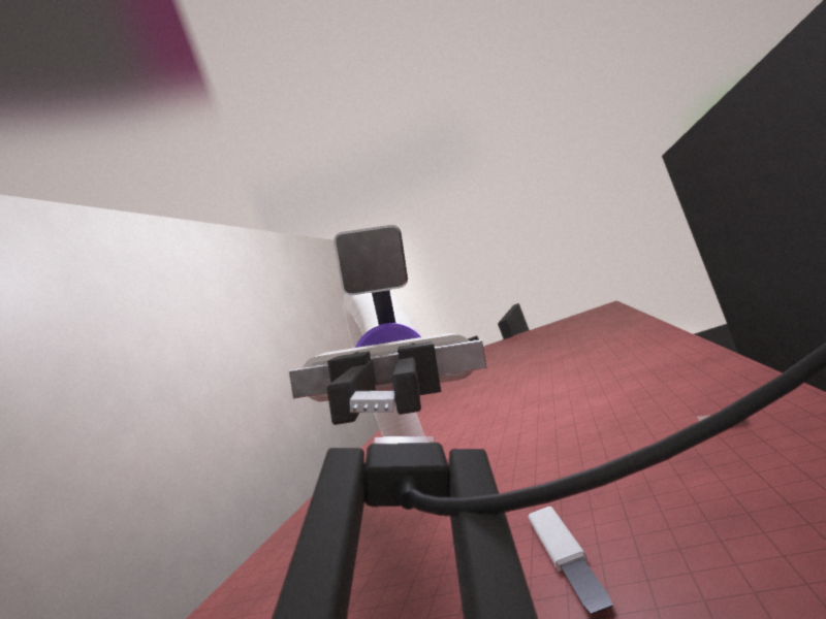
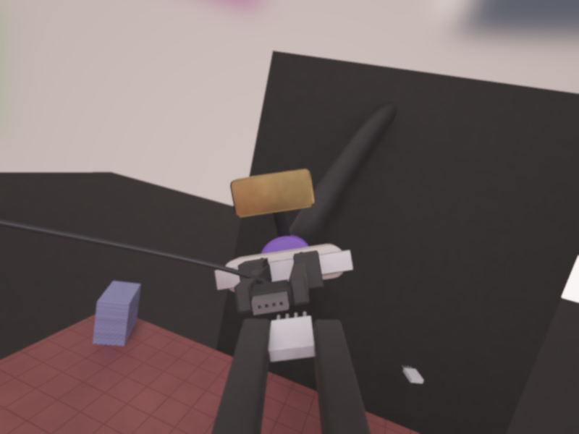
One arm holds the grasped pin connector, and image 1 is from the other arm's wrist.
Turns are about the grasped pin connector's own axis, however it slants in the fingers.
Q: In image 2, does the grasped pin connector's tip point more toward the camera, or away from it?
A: away
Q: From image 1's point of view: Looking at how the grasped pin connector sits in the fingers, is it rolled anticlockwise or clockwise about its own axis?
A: clockwise
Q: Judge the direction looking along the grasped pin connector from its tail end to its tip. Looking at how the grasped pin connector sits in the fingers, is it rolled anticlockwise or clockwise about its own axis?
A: anticlockwise
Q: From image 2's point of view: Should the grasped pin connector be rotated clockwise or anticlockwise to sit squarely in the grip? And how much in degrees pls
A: 8 degrees clockwise
